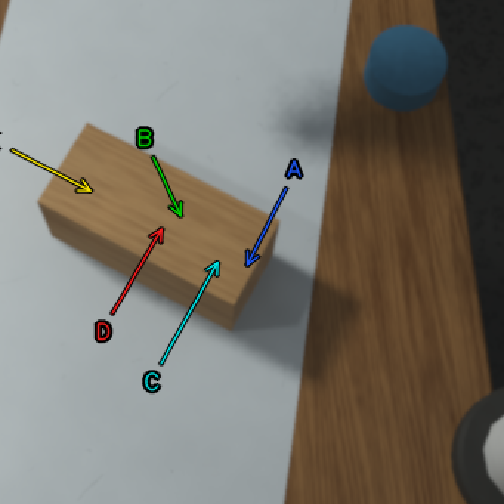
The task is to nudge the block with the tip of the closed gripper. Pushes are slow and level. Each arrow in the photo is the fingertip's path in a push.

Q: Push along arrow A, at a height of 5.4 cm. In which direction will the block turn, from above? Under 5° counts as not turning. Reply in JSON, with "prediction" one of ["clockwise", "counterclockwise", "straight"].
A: {"prediction": "clockwise"}
